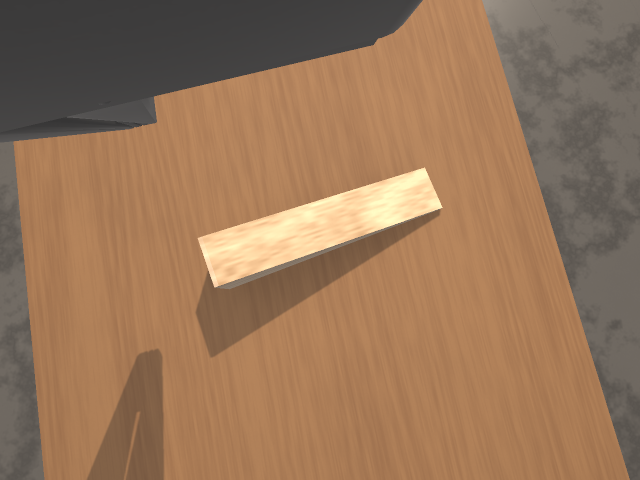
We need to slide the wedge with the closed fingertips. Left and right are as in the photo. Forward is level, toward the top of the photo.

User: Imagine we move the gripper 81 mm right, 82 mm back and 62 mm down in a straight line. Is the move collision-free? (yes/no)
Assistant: yes
